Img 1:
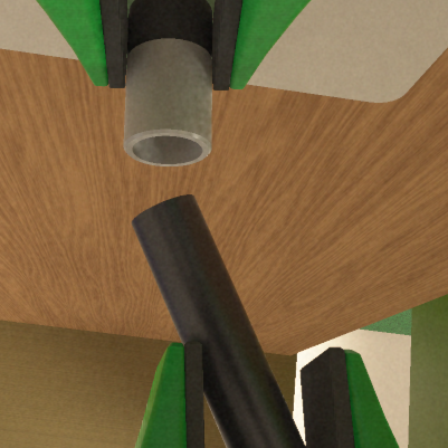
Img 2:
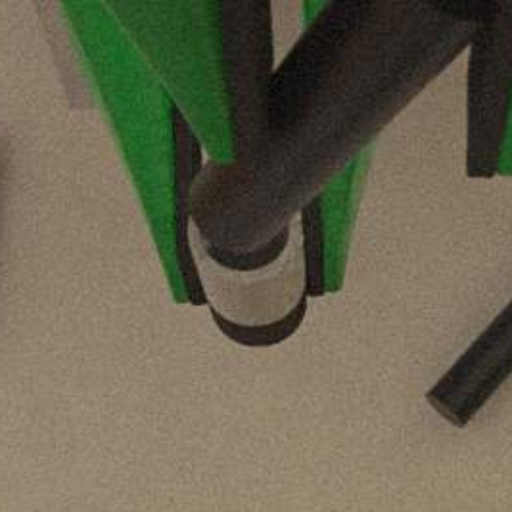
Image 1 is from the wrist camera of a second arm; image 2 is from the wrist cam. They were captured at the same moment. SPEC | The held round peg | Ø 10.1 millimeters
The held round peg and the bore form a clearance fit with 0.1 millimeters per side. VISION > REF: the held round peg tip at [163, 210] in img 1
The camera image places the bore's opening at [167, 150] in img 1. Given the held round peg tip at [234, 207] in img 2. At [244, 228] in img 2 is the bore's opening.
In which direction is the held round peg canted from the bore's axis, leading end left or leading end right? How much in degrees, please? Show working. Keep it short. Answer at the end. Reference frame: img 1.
Leading end at [163, 210]
30 mm back along its center line: [246, 402]
If it were straight, that would be at [157, 419]
The difference has a component of 89.1 px right
At about 7.24 px/mm, that's 89.1 / 7.24 = 12.3 mm
Its rear end leans asin(12.3 / 30) = 24° that way, so its leading end points left
=> 24 degrees left

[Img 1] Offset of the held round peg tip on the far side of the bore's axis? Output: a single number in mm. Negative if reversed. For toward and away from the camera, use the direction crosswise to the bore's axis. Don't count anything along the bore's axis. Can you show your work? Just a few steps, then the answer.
Img 1: leading end at [163, 210], bore at [167, 150]
Img 2: leading end at [234, 207], bore at [244, 228]
Let g be the gap along the axis, d the offset away from img 1's camera, and s the offset to the right in img 1
s ≈ -0.4 mm
In img 1 it looks 8.6 mm out along the axis: 0.92 g + 0.4 d = 8.6
In img 2 it looks 2.3 mm out along the axis: 0.42 g - 0.9 d - 0.11 s = 2.3
Solving: g = 8.7 mm, d = 1.5 mm
=> +1.5

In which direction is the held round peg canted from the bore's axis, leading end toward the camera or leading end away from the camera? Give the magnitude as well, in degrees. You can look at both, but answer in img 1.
4 degrees toward
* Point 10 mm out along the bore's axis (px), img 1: [166, 215]
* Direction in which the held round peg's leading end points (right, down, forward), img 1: [-0.39, -0.91, 0.15]
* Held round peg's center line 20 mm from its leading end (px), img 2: [307, 123]
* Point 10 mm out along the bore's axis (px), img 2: [236, 187]
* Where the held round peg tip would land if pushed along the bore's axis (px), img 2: [241, 241]
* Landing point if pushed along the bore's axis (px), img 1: [164, 155]
